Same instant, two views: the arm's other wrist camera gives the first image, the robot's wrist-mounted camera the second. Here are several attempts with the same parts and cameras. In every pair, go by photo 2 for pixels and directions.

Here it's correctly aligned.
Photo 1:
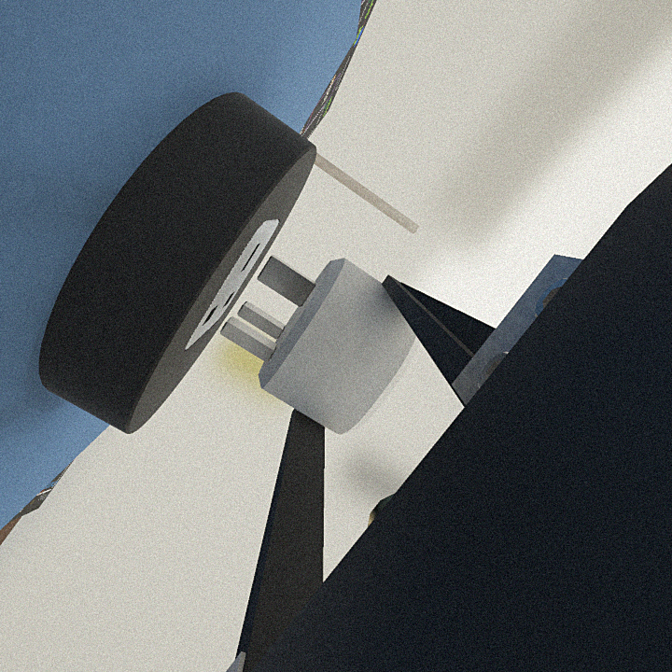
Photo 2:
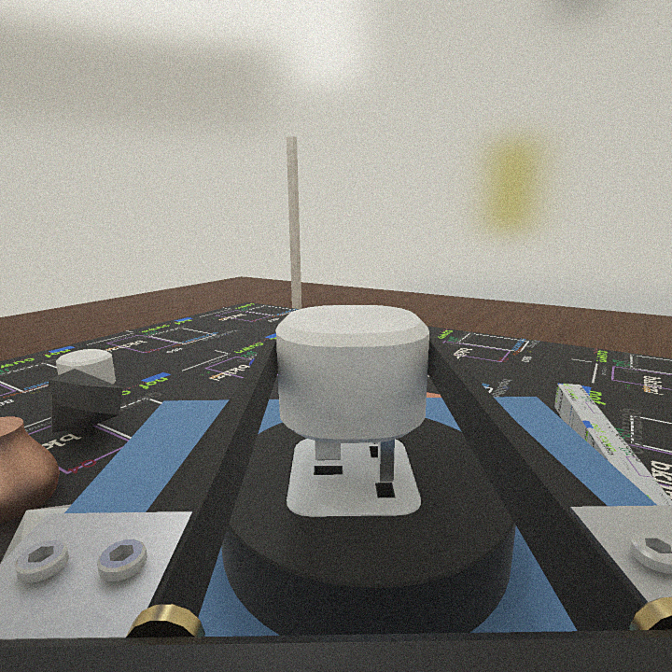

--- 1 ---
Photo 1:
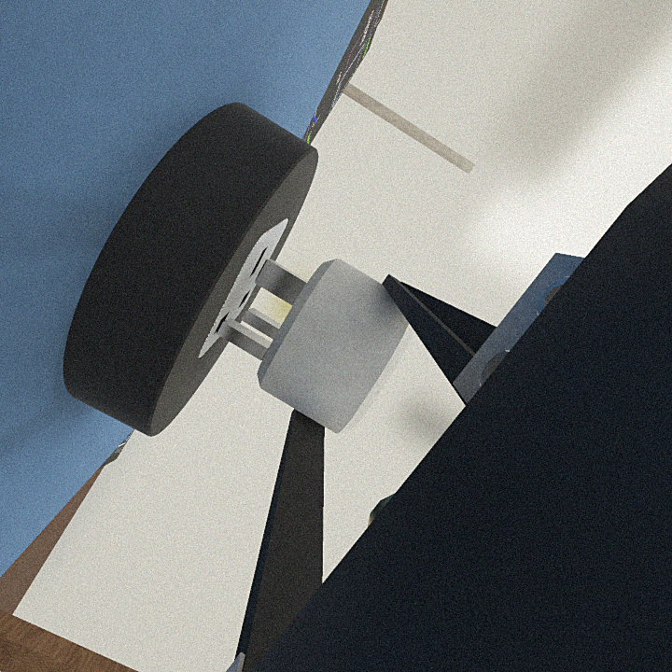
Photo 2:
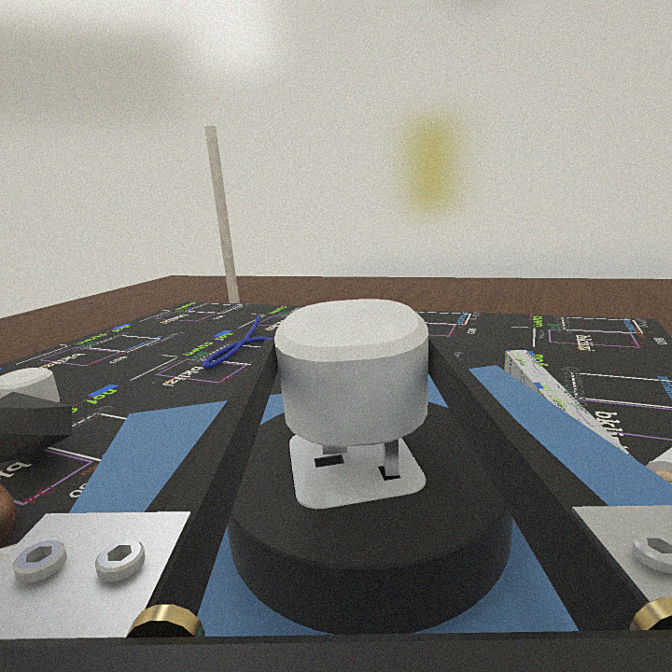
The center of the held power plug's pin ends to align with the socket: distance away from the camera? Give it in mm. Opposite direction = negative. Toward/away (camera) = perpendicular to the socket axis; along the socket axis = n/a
-2
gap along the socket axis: 2 mm
